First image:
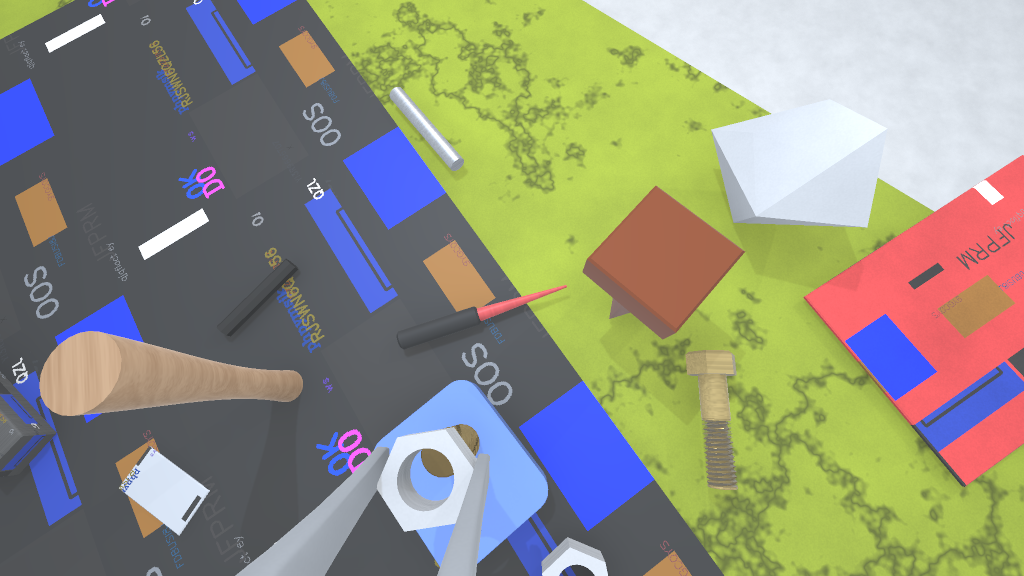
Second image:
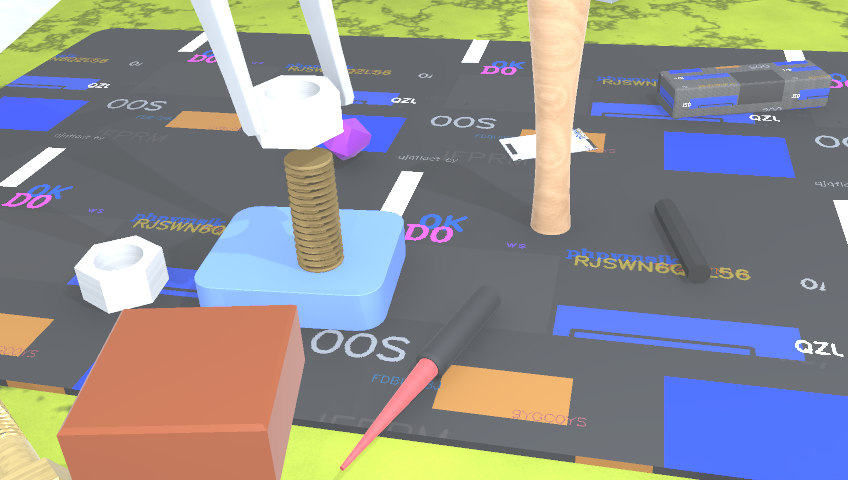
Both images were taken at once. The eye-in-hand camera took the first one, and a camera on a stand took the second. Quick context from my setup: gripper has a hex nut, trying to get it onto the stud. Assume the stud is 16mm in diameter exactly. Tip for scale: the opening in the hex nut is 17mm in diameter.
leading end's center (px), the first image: [436, 471]
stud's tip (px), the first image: [442, 453]
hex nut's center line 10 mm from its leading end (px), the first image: [428, 477]
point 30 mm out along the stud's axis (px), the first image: [419, 466]
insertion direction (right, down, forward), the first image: [0.06, 0.26, 0.96]
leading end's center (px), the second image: [297, 131]
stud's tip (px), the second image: [308, 156]
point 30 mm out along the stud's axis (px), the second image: [296, 65]
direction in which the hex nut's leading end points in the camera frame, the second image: [0.04, 0.85, 0.52]
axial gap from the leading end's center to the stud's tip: 7.0 mm
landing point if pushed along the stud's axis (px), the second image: [300, 151]
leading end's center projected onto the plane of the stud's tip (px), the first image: [440, 468]

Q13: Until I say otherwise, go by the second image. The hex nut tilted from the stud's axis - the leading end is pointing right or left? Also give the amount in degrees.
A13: 0.0°

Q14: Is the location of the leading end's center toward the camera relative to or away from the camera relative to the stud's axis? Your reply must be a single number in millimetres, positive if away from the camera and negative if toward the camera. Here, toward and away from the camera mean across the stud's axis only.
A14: 4.3

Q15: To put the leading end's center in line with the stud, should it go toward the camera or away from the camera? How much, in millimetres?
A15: toward, 4.3 mm
